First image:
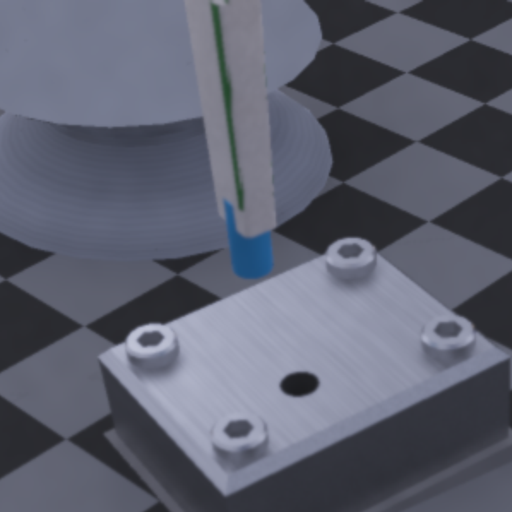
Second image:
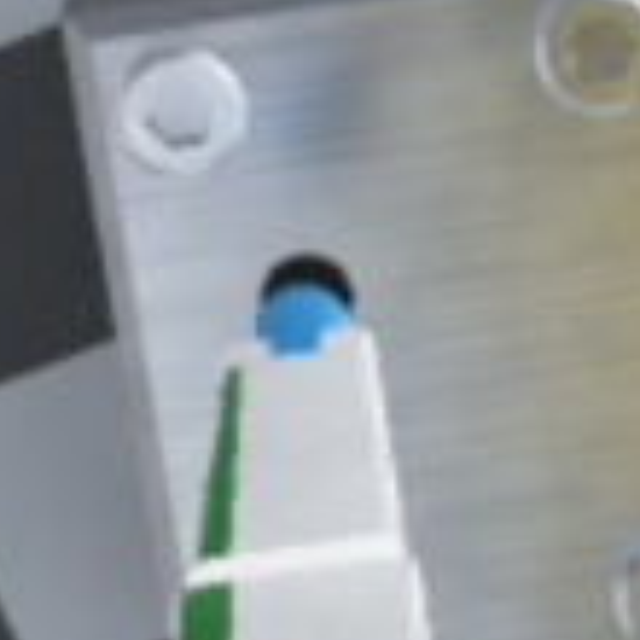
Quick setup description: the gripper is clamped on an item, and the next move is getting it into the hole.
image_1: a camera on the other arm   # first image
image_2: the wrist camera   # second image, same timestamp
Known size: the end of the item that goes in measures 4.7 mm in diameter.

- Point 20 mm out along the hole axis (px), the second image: (308, 427)
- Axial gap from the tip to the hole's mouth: 18.4 mm
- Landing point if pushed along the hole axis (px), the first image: (270, 395)
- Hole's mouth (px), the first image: (299, 384)
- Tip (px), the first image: (253, 267)
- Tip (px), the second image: (302, 332)
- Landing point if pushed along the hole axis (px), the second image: (301, 224)
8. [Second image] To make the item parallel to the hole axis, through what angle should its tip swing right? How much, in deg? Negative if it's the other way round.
0
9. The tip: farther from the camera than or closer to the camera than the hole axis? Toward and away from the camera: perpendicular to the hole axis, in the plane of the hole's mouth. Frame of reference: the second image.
Closer
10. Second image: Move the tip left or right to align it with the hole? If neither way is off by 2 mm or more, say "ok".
ok
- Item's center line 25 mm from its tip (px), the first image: (228, 53)
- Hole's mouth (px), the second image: (306, 298)
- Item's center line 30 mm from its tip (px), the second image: (302, 588)
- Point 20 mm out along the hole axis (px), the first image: (283, 243)
